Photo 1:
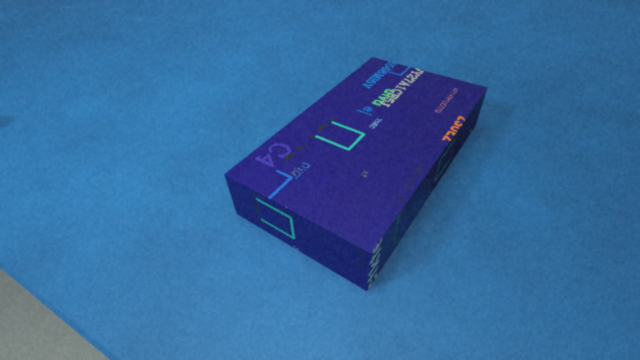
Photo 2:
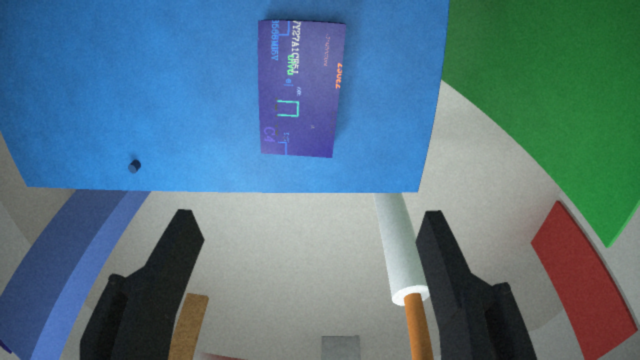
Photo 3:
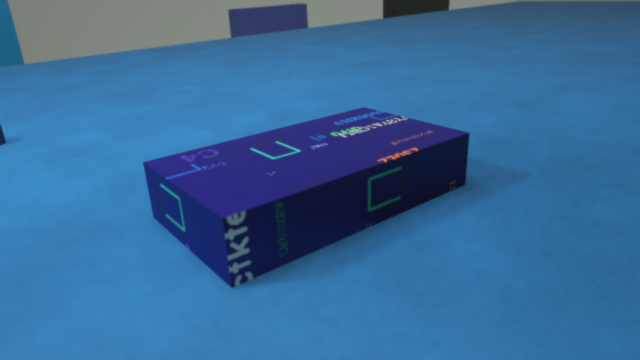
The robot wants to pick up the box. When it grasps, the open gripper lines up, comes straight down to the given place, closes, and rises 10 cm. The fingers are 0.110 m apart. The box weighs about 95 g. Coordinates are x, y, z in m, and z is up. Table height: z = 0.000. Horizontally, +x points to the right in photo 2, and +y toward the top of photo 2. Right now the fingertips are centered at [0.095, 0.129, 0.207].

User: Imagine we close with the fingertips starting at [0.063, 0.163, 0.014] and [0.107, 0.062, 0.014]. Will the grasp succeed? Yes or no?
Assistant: No
